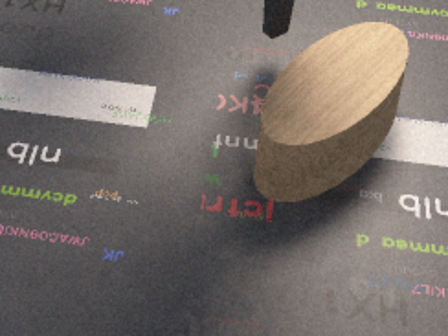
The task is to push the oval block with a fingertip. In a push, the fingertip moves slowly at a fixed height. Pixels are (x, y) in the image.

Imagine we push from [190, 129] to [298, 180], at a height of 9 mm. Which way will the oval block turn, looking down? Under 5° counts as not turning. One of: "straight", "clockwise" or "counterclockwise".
counterclockwise
